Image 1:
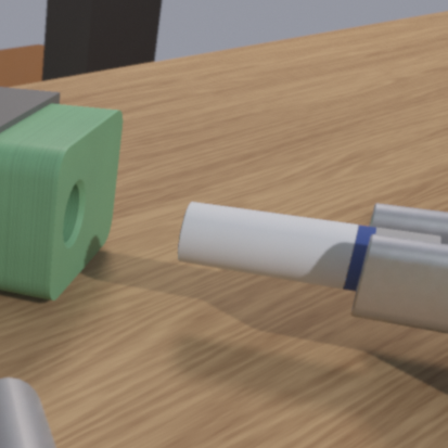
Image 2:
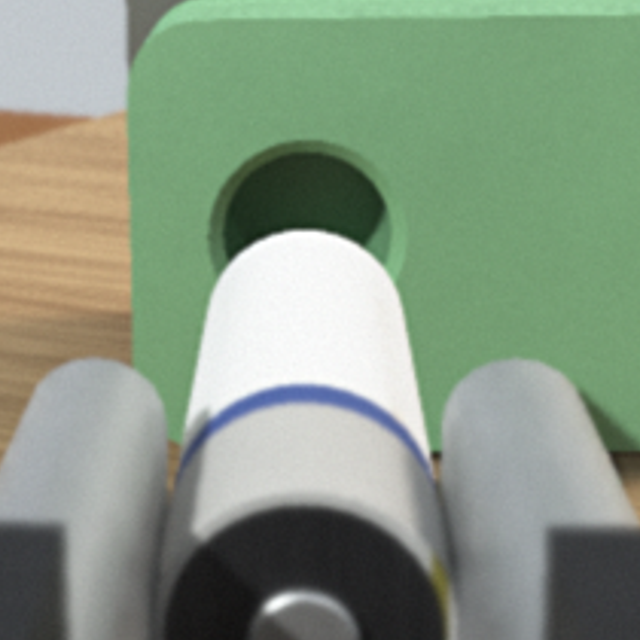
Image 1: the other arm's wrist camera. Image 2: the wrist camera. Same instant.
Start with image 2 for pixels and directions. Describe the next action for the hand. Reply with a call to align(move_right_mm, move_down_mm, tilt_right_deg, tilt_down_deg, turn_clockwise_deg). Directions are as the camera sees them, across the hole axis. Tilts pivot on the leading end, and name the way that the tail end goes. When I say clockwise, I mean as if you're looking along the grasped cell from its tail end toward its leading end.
align(0.3, -0.1, 0, 0, 0)
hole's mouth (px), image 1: (74, 214)
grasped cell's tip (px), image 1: (184, 231)
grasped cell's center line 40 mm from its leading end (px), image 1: (330, 254)
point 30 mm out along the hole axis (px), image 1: (169, 228)
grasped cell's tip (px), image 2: (304, 325)
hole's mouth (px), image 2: (307, 237)
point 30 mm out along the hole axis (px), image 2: (307, 310)
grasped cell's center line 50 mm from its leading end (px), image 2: (304, 535)
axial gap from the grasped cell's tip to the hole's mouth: 34.6 mm
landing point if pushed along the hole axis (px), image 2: (304, 238)
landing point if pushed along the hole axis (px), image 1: (74, 214)
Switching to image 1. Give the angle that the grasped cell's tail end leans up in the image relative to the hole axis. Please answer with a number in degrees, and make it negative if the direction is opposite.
0
